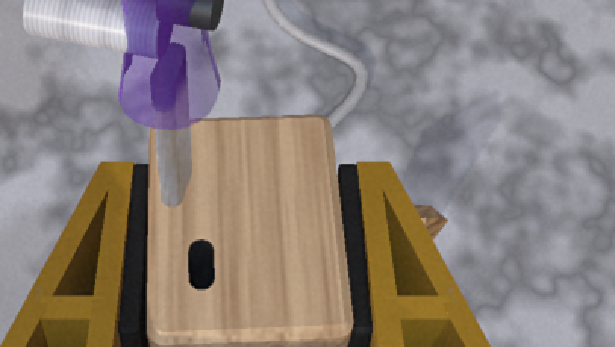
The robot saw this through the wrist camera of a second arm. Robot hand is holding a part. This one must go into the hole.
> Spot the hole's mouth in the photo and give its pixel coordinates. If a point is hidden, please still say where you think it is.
[201, 264]

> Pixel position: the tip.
[176, 185]

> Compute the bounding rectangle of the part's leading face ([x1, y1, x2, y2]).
[160, 163, 192, 208]

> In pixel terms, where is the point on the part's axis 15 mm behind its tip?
[169, 85]

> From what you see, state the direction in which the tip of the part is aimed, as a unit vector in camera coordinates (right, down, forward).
[0.00, 0.73, 0.69]

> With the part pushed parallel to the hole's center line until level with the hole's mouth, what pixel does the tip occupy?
[186, 279]

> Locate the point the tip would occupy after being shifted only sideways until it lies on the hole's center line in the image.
[194, 168]

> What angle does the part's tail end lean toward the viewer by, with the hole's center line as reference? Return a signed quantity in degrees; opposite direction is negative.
-8

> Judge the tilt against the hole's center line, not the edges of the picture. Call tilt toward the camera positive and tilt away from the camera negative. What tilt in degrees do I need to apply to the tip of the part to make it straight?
-8°

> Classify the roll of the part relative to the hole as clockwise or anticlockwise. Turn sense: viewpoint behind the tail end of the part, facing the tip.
Clockwise

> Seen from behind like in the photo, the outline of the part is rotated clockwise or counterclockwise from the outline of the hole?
clockwise

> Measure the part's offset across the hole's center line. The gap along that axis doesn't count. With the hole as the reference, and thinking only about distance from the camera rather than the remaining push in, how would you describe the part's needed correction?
Further from the camera

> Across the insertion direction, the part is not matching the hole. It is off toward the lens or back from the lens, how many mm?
Toward the lens, 1.7 mm.

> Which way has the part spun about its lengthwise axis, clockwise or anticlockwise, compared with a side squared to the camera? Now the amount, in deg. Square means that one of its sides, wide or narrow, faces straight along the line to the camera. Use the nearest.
20° clockwise

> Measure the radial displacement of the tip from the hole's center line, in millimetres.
2.5
